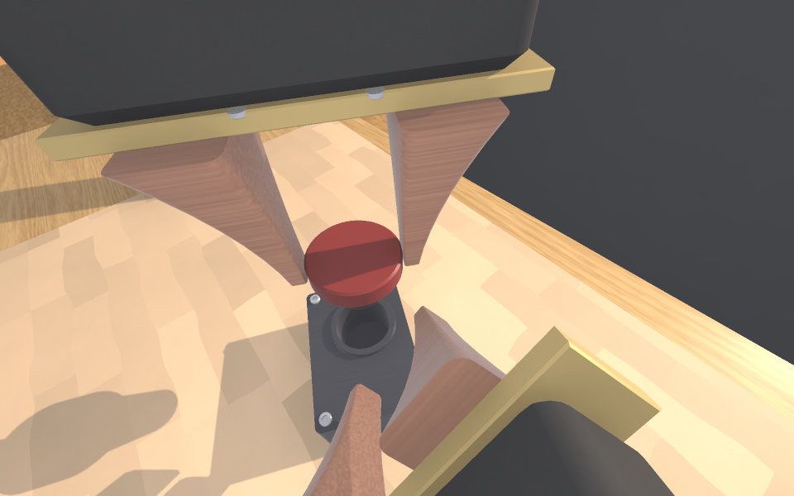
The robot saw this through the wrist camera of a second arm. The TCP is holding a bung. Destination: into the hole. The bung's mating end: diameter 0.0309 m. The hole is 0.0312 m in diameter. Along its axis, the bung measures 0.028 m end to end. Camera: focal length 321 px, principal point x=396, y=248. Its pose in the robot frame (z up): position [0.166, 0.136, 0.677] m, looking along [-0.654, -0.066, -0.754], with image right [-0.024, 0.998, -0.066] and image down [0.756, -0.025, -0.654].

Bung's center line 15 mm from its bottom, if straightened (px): x=355, y=271
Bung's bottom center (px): x=360, y=289

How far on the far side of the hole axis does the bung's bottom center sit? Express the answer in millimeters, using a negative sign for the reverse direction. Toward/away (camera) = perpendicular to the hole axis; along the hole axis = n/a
0

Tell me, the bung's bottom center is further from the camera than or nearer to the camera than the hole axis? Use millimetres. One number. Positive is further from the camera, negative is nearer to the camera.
0
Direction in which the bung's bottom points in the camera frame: [0.03, 0.66, 0.75]
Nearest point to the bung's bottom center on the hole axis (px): x=353, y=292
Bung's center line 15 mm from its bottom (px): x=356, y=271

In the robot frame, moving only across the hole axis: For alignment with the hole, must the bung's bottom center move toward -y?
Yes
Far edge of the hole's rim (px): x=356, y=301

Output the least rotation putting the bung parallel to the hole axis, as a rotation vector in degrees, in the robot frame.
[2, 0, 0]
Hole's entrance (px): x=362, y=322

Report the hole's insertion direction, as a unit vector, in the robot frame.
[0.00, 0.00, -1.00]
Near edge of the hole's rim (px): x=369, y=347

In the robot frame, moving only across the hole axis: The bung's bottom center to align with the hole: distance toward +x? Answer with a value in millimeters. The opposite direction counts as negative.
1
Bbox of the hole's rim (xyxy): [336, 299, 389, 348]
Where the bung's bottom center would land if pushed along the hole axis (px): x=369, y=320
